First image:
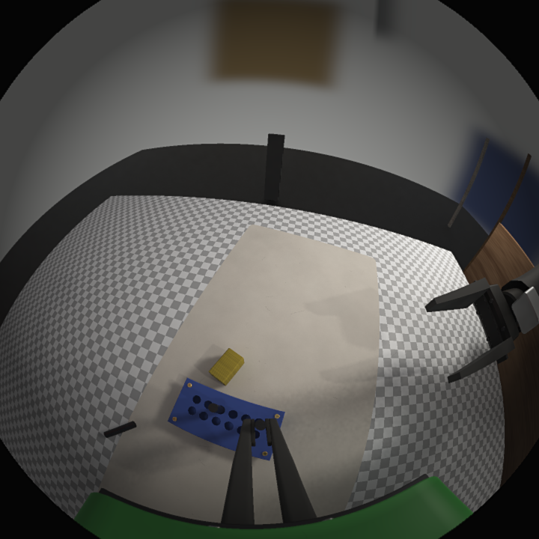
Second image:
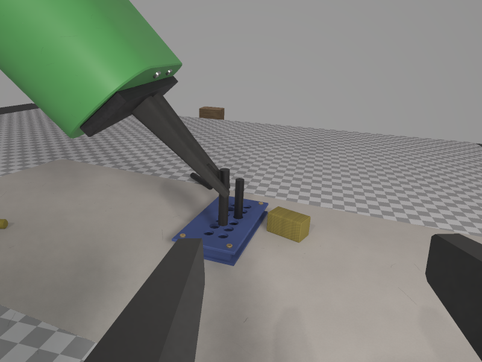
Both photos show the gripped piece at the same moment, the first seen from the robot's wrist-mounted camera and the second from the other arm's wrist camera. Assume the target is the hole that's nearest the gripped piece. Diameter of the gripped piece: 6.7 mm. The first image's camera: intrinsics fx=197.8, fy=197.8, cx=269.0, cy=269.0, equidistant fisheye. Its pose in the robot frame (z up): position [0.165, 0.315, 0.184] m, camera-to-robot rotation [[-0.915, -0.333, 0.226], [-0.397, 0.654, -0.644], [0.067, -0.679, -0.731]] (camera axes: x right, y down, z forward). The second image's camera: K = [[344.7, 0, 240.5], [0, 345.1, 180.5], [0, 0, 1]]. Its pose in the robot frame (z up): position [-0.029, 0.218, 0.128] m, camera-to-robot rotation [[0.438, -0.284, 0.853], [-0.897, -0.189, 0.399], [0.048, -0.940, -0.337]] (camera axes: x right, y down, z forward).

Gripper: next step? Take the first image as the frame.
It's lined up and straight, so slide it straight in.
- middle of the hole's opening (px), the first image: (258, 422)
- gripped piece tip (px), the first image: (259, 423)
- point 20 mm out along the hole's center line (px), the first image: (259, 423)
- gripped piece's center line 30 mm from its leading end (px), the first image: (260, 424)
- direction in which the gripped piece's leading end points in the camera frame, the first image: [-0.07, 0.68, 0.73]
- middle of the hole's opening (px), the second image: (222, 235)
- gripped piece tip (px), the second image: (222, 223)
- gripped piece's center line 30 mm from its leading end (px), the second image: (224, 183)
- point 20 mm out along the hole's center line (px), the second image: (223, 209)
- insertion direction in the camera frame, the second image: [-0.05, 0.94, 0.34]
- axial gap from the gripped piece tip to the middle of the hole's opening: 9.1 mm
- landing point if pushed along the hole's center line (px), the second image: (222, 235)
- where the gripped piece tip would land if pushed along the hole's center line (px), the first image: (259, 423)
